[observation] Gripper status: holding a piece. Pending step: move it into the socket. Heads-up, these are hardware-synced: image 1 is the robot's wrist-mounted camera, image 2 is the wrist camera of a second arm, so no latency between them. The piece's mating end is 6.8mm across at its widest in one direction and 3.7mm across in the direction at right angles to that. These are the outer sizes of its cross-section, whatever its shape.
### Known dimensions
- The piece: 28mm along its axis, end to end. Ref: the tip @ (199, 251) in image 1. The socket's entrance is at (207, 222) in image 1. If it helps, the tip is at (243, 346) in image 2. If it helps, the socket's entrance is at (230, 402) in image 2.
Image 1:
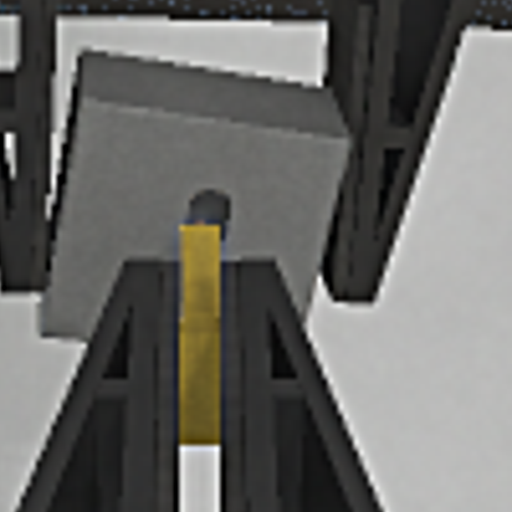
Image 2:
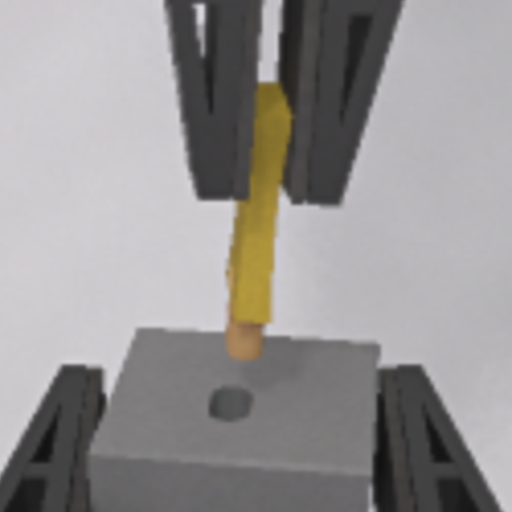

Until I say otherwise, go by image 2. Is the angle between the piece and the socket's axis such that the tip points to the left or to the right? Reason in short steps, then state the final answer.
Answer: Tip at (243, 346)
20 mm back along its center line: (259, 169)
If it were straight, that would be at (246, 170)
The difference has a component of 13.1 px to the right
At about 9.98 px/mm, that's 13.1 / 9.98 = 1.3 mm
Its back end leans asin(1.3 / 20) = 4° that way, so its tip points to the left
Answer: left
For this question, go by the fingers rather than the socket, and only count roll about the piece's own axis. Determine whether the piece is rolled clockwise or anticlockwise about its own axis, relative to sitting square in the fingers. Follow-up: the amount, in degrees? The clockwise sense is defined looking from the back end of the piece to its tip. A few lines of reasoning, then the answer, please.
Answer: Across its tip, its midline runs from (226, 346) to (261, 347)
Square in the fingers, that would run from (226, 346) to (261, 347)
So it's rolled about 0°
Answer: 0 degrees
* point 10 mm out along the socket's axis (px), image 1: (214, 264)
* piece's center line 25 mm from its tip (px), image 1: (199, 376)
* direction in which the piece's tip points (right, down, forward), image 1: [0.00, -0.49, 0.87]
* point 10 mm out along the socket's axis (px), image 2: (231, 320)
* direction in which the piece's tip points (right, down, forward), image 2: [-0.08, 0.86, 0.50]
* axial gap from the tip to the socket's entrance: 6.9 mm
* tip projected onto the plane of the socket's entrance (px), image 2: (242, 402)
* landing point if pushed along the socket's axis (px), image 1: (195, 222)
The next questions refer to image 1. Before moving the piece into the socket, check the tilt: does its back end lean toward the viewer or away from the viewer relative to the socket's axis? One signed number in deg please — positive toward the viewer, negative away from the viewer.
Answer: 0
